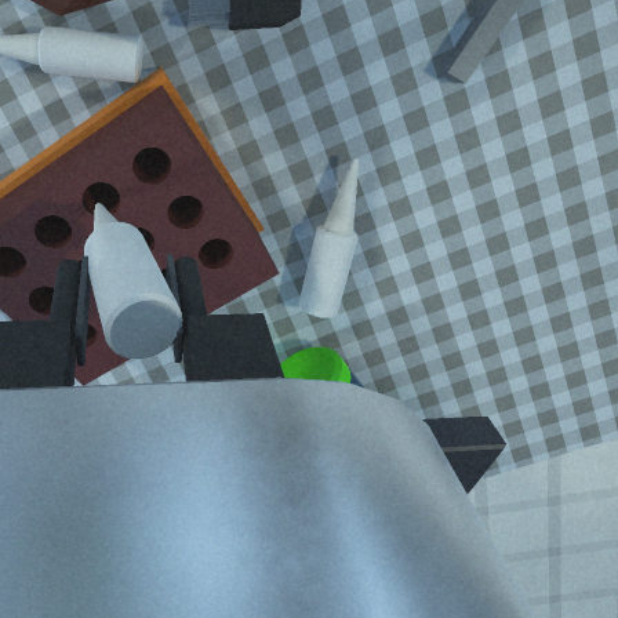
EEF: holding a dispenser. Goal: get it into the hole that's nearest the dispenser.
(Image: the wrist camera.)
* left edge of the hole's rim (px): (82, 197)
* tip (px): (98, 206)
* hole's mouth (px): (101, 199)
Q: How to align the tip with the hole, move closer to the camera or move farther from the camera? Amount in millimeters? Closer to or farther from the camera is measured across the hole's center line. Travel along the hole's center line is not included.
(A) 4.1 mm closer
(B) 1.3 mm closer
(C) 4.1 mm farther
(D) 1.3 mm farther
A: B
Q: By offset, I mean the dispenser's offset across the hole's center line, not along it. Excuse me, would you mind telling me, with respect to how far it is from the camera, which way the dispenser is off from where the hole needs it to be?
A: Too far from the camera
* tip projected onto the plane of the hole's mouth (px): (99, 203)
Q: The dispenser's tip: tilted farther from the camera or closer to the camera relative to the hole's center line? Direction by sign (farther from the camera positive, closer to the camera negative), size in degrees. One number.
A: 3
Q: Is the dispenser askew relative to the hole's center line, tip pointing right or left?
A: left
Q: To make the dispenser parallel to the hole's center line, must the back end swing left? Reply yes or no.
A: yes
